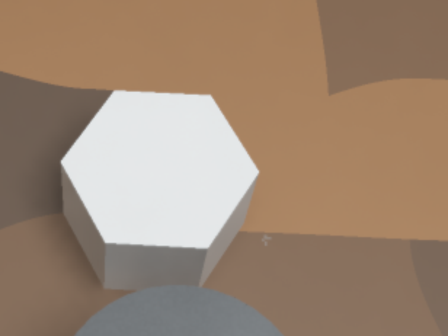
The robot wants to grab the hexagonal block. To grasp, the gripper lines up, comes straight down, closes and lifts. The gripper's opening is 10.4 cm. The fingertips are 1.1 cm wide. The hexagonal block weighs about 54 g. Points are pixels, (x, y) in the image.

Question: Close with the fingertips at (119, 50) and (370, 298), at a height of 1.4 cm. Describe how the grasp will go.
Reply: It slips out as the fingers close.
